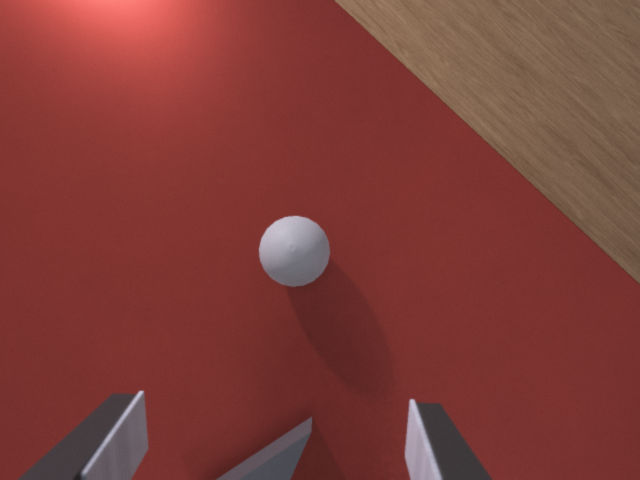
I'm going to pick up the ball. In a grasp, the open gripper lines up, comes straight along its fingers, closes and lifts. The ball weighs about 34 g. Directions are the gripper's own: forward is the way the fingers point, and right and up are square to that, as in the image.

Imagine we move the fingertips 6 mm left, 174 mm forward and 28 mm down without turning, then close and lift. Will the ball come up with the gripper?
No

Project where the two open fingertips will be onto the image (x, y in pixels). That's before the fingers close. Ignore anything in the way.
(243, 289) and (346, 292)

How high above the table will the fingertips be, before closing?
21 mm

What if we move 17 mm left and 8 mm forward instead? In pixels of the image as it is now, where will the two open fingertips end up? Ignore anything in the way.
(98, 400) and (343, 408)

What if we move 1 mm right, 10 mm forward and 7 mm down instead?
(164, 419) and (401, 426)
